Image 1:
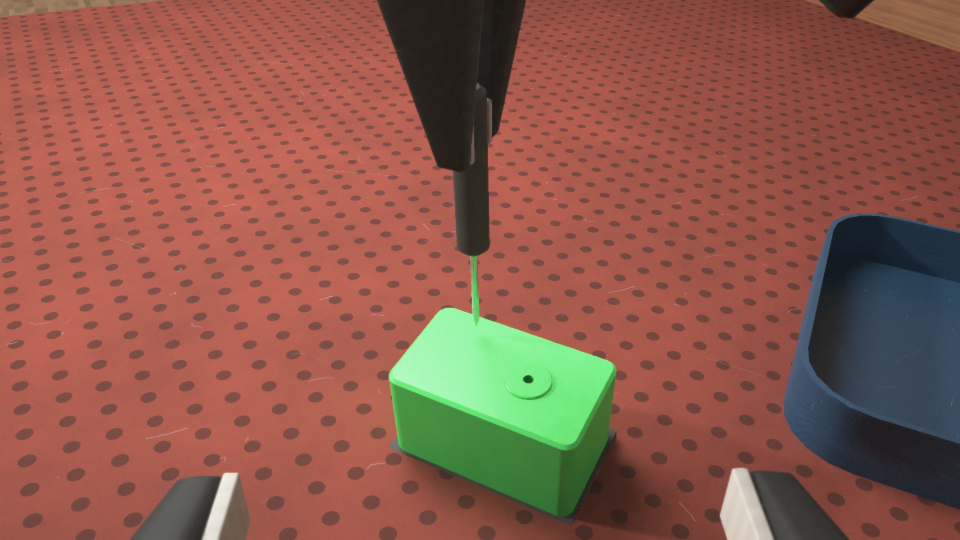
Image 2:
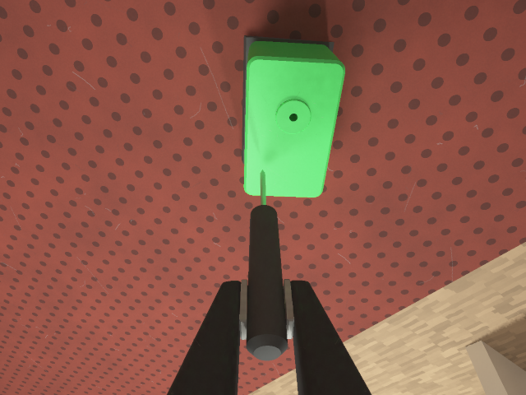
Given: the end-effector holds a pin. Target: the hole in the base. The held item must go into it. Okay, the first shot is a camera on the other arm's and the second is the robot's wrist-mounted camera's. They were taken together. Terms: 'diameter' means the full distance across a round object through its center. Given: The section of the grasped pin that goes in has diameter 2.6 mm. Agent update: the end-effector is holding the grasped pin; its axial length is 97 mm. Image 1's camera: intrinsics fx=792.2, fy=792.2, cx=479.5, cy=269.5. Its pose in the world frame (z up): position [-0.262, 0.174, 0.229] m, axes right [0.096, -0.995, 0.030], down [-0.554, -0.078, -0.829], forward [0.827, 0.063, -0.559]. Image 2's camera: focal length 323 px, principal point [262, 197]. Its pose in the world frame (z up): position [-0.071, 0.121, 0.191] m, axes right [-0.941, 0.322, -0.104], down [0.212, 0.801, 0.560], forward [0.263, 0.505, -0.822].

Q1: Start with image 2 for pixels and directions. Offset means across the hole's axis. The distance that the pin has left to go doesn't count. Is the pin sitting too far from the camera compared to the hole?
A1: Yes

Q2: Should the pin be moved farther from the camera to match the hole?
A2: No

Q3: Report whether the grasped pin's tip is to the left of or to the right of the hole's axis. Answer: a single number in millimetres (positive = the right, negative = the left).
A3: -18

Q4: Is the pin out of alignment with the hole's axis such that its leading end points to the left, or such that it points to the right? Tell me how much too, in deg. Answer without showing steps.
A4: 0°
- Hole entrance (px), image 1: [528, 379]
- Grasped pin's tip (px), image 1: [476, 325]
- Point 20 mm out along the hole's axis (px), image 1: [529, 338]
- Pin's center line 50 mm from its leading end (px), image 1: [472, 216]
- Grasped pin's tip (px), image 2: [262, 169]
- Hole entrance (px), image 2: [293, 117]
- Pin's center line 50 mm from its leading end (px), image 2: [264, 234]
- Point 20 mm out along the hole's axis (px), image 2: [297, 134]
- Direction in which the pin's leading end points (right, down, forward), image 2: [-0.01, -0.57, 0.82]
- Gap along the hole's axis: 3 mm
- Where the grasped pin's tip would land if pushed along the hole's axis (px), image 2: [262, 167]
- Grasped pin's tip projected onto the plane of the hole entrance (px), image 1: [476, 331]
